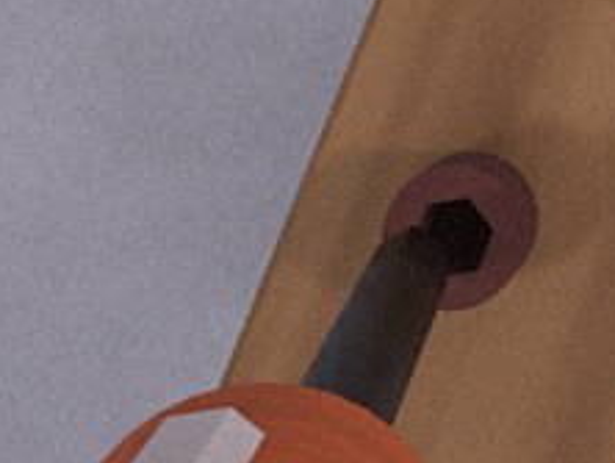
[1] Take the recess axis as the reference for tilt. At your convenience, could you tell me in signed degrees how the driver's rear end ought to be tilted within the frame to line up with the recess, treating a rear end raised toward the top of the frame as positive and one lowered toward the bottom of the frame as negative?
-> +2°

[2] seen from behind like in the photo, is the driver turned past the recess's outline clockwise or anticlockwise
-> anticlockwise

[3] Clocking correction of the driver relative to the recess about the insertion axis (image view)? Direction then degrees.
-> CW 21 deg

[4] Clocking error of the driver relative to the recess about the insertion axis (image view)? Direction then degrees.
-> CCW 21 deg

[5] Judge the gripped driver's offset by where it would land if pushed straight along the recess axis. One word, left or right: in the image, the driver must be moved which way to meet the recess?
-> right

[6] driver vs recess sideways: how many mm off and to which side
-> 1.9 mm, left

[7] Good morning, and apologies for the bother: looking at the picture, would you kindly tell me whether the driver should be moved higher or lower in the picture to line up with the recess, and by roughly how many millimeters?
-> Higher, by 1.1 mm

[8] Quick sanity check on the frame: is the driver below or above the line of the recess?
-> Below

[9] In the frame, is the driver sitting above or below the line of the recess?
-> Below

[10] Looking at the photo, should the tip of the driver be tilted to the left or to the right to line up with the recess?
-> To the right.

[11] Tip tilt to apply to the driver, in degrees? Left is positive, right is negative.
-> -6°

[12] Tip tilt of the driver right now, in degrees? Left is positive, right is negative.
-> +6°
